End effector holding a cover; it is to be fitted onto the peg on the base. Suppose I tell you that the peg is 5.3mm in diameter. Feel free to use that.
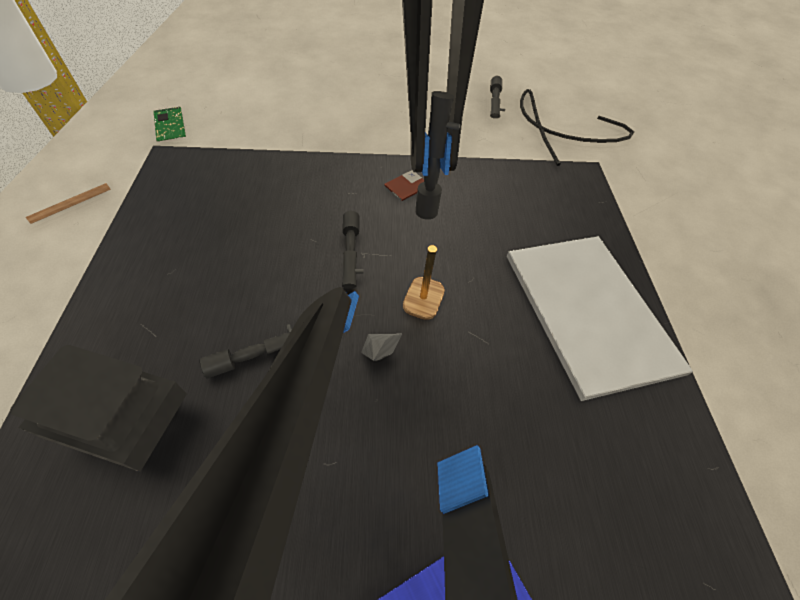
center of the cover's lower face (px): (426, 212)
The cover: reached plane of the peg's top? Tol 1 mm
no
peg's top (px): (432, 248)
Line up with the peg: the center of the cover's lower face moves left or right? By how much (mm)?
6.9 mm right
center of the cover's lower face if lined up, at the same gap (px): (437, 222)
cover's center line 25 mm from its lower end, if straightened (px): (431, 177)
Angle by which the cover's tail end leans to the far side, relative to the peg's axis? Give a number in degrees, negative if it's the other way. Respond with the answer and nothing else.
2.5
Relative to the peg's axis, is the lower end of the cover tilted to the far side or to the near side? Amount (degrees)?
2.5 deg to the near side
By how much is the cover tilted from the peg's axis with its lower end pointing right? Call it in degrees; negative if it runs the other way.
0.7
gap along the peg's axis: 22.0 mm
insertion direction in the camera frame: [-0.04, 0.58, 0.82]
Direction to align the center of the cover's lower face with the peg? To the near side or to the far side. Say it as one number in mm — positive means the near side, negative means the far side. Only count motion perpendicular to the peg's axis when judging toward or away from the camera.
7.1
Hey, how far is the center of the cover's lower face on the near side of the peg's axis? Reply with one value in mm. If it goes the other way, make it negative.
-7.1
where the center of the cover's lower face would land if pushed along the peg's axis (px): (422, 238)
